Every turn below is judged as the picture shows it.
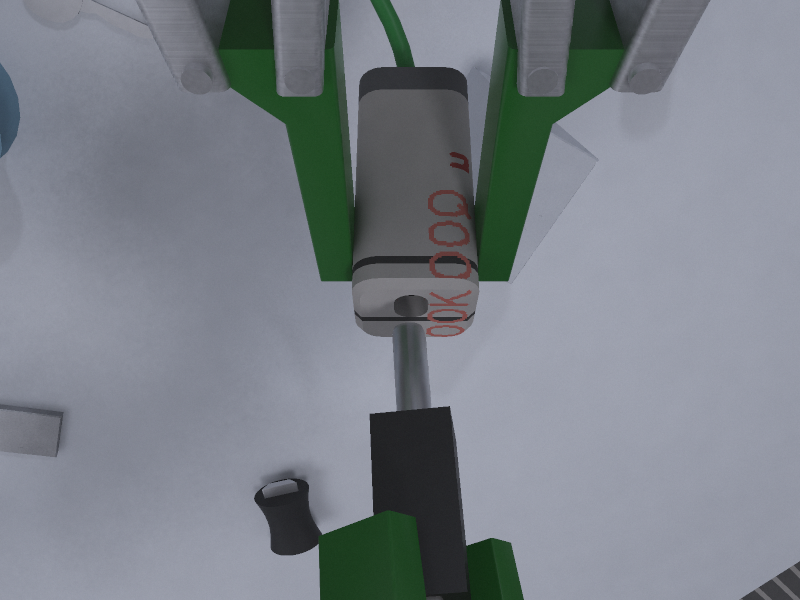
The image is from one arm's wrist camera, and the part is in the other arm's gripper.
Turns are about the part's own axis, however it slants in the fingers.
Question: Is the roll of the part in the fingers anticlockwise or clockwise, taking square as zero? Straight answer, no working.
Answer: Clockwise
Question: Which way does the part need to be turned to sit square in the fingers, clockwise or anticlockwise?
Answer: Anticlockwise
